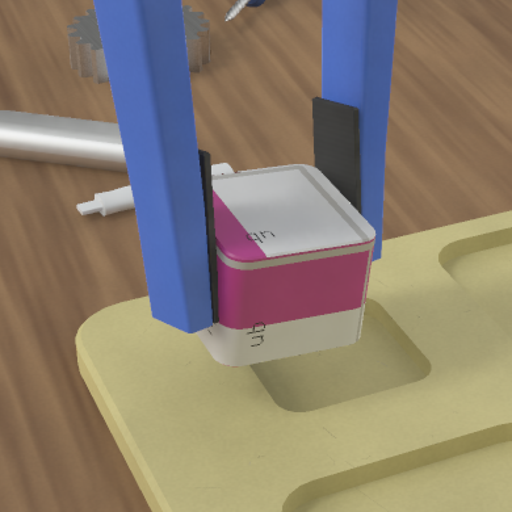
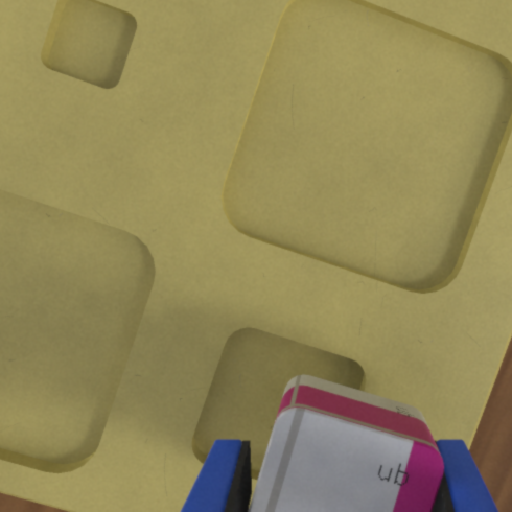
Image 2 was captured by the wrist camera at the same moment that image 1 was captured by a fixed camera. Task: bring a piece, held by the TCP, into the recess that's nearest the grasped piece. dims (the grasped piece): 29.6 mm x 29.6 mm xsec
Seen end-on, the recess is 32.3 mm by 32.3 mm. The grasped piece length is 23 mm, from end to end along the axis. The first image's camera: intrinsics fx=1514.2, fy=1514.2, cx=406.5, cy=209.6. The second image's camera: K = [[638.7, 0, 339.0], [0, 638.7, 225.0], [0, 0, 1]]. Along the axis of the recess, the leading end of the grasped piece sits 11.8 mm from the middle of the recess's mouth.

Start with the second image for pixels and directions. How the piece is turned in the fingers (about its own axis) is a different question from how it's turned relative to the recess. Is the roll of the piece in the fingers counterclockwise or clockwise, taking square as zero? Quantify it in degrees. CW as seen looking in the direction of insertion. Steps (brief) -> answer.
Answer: Across its leading end, its midline runs from [270, 438] to [409, 480]
Square in the fingers, that would run from [267, 459] to [412, 459]
So it's rolled about 17° clockwise
So: Clockwise, 17°
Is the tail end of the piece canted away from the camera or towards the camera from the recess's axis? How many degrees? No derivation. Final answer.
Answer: Towards, 5°
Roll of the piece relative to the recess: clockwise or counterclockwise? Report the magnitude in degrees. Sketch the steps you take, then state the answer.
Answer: Across its leading end, its midline runs from [270, 438] to [409, 480]
Matched to the recess, that would run from [271, 435] to [408, 483]
So it's rolled about 3° counterclockwise
So: Counterclockwise, 3°
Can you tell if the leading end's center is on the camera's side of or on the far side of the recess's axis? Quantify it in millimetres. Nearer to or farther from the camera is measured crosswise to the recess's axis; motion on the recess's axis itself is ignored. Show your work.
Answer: The second image: leading end at [339, 459], recess at [279, 412]
The first image: leading end at [263, 313], recess at [330, 351]
Let g be the gap along the axis, d the offset away from the second image's camera, and s the offset to the right in the second image
s ≈ 11.5 mm
In the second image it looks 9.6 mm out along the axis: 0.37 g + 0.92 d - 0.1 s = 9.6
In the first image it looks 7.3 mm out along the axis: 0.82 g + 0.38 d - 0.43 s = 7.3
Solving: g = 11.7 mm, d = 7.0 mm
So: Far side, 7.0 mm
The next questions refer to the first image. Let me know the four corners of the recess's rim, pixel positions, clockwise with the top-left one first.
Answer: [224, 328], [370, 292], [441, 374], [285, 418]
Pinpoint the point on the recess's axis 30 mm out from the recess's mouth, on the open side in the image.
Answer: [329, 219]
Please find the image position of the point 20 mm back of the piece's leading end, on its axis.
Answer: [273, 222]
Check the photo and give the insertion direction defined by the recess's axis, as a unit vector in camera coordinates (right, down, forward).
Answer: [-0.02, 0.87, 0.49]
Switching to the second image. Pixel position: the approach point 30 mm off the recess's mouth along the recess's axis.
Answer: [279, 479]
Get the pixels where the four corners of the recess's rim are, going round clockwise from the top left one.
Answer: [232, 321], [372, 365], [324, 499], [185, 459]
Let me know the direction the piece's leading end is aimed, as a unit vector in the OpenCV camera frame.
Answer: [0.00, -0.01, 1.00]
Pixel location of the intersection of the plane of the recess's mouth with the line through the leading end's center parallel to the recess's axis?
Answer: [334, 435]
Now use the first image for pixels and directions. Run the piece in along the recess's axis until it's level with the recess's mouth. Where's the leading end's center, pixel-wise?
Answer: [264, 364]
